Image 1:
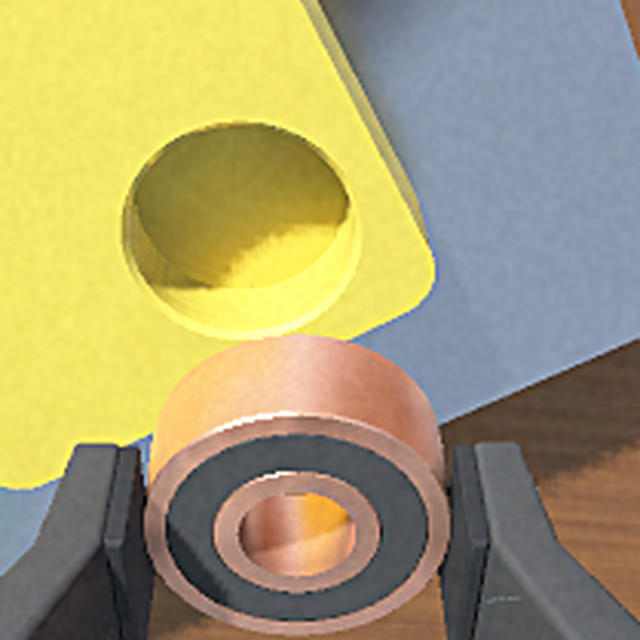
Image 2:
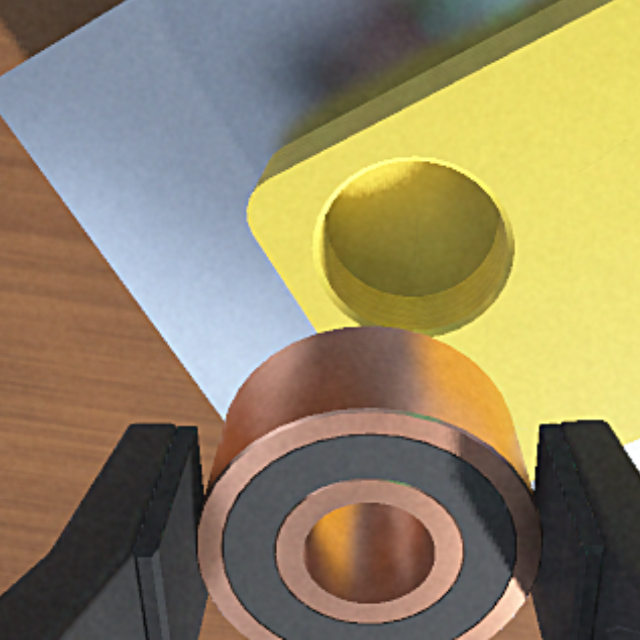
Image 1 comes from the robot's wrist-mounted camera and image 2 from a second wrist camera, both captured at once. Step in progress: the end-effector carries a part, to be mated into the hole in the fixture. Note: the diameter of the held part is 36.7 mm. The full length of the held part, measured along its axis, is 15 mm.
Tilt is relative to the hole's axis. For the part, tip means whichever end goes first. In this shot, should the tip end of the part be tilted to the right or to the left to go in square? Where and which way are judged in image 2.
It should be tilted to the right.

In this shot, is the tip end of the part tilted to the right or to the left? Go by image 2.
It's tilted to the left.

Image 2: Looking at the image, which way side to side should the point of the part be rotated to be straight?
Right

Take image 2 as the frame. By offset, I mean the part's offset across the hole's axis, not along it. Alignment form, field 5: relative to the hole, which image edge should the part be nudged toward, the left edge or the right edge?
Right edge

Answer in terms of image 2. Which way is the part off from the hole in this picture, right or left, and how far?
Left, 7 mm
